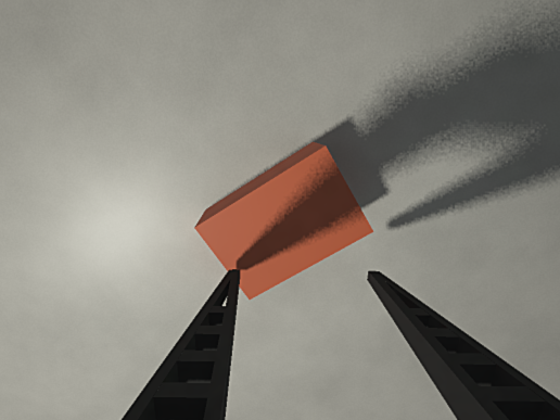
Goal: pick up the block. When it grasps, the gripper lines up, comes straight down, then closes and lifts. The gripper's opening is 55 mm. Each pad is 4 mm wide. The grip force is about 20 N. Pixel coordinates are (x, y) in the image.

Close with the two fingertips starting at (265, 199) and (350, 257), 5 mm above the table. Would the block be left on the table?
Yes
